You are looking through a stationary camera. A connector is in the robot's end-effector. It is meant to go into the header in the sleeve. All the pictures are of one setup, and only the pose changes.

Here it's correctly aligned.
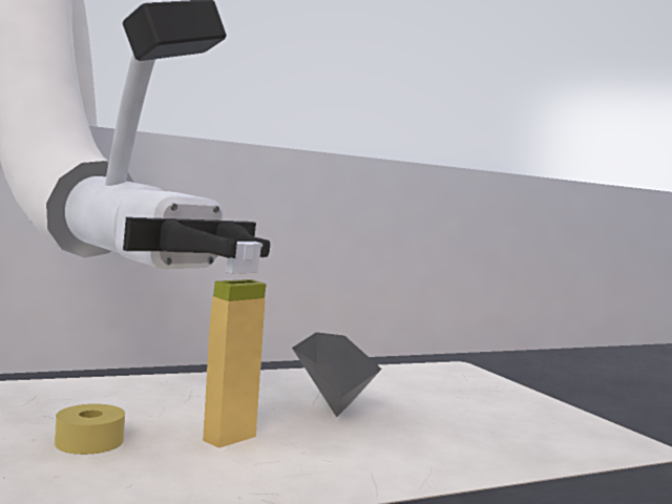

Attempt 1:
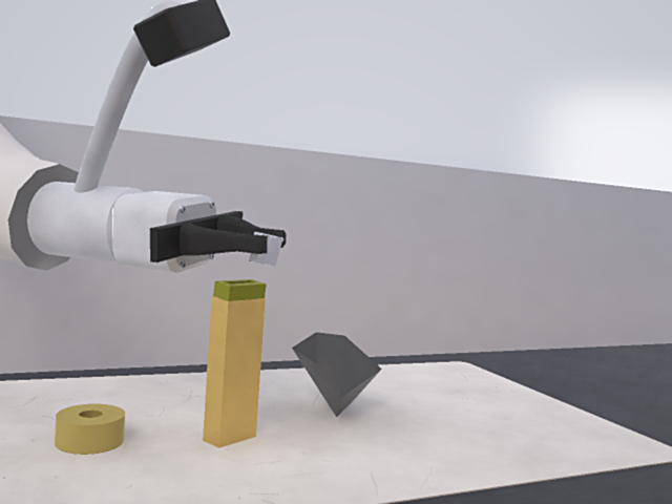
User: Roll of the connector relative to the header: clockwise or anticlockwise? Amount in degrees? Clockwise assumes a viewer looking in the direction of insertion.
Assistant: Anticlockwise, 7°
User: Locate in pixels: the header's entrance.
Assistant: (241, 282)
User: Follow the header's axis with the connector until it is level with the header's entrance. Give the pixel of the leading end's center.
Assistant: (260, 281)
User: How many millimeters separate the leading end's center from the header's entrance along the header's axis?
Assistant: 11 mm

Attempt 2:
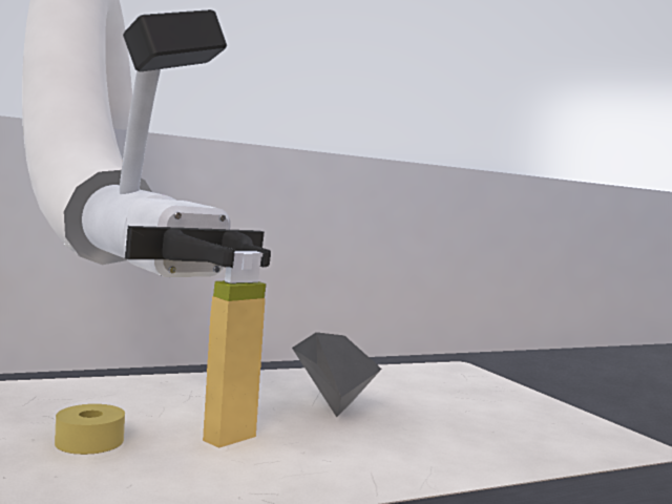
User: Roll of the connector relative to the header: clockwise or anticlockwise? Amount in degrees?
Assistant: Clockwise, 5°
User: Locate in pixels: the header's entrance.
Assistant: (241, 282)
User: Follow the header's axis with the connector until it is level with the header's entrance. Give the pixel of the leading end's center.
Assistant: (241, 282)
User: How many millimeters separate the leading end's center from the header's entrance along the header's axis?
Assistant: 1 mm

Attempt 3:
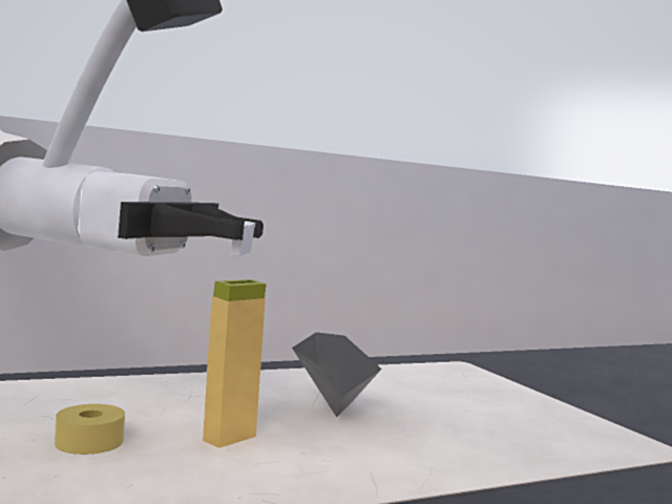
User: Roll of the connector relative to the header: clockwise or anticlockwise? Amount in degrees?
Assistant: Anticlockwise, 29°
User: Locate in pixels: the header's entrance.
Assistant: (241, 282)
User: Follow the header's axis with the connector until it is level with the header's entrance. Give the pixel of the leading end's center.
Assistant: (237, 282)
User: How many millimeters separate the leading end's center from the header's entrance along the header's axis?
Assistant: 18 mm

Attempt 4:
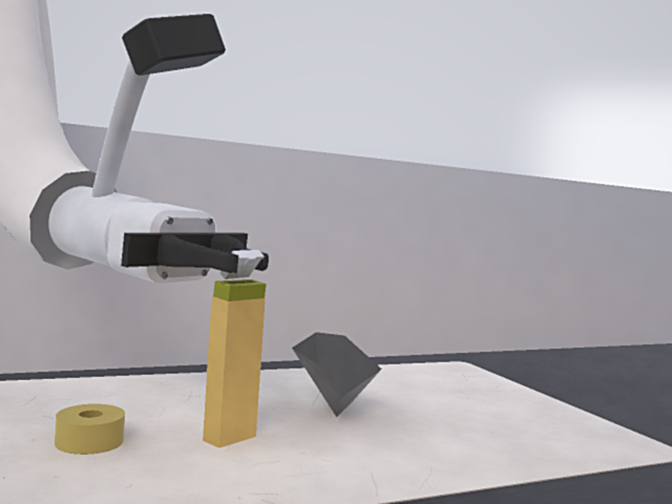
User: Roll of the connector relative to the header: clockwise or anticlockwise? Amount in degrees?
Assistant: Anticlockwise, 5°
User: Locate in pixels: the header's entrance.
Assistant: (241, 282)
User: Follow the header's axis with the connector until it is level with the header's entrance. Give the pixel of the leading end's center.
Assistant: (233, 279)
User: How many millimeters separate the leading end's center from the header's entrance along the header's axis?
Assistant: 3 mm

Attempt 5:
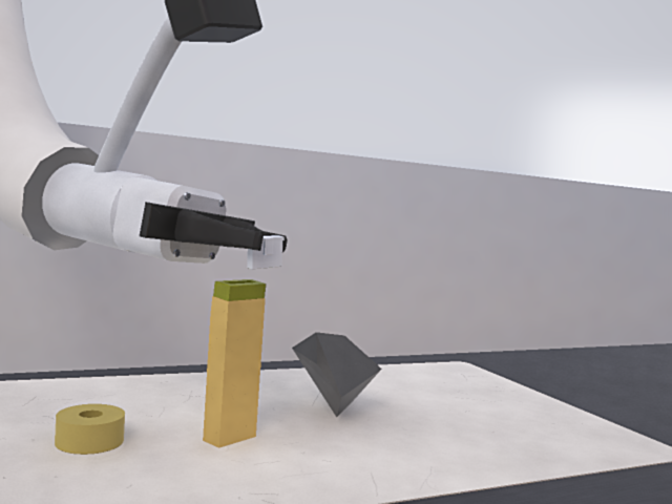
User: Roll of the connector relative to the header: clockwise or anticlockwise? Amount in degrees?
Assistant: Clockwise, 9°
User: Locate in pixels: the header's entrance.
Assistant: (241, 282)
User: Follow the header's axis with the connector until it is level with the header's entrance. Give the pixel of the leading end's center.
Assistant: (262, 286)
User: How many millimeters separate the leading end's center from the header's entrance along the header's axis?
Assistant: 12 mm

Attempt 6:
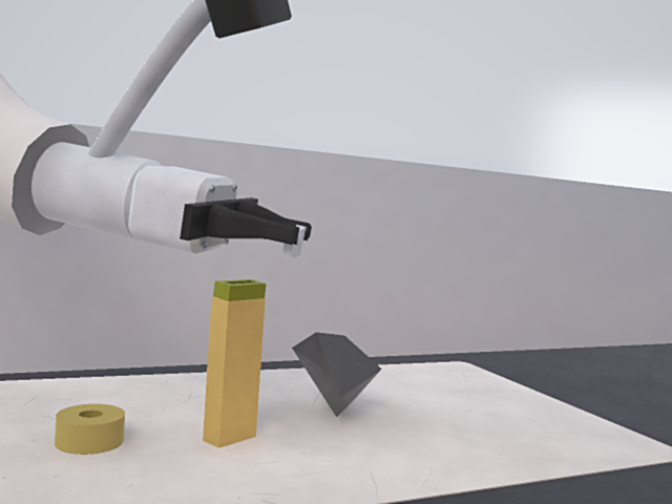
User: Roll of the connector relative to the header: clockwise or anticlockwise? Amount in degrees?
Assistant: Anticlockwise, 26°
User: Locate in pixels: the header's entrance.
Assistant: (241, 282)
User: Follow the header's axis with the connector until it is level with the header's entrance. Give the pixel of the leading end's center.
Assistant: (287, 286)
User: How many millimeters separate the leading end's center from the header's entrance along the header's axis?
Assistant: 19 mm
